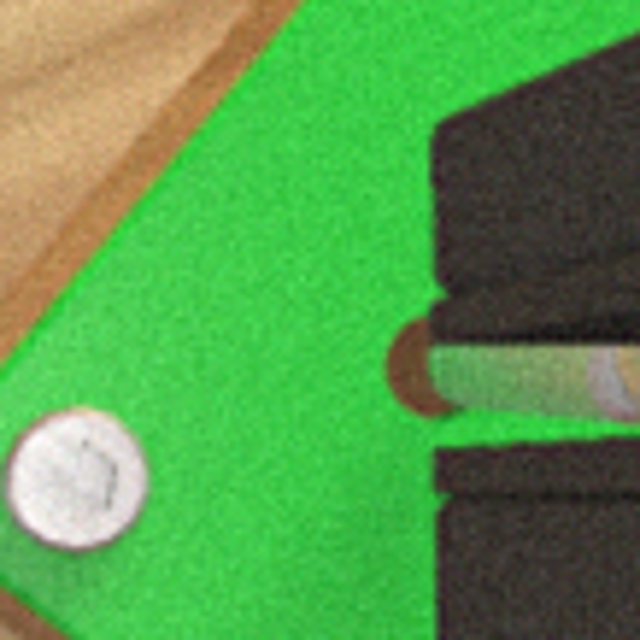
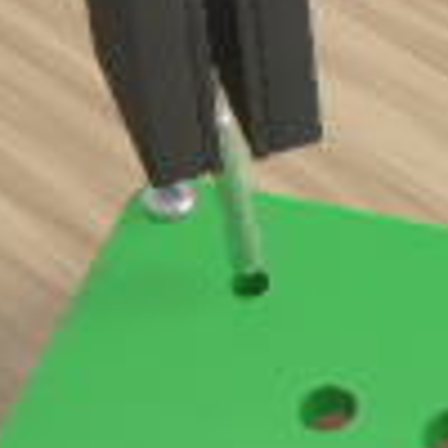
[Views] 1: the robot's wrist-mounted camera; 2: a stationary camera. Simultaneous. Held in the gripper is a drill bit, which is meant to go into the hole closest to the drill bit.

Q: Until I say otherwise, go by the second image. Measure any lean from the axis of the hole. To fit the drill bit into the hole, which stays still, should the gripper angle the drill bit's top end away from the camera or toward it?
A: Angle the top end 2 degrees away from the camera.
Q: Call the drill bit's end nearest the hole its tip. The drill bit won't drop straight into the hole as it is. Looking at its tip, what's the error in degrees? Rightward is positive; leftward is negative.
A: +2°
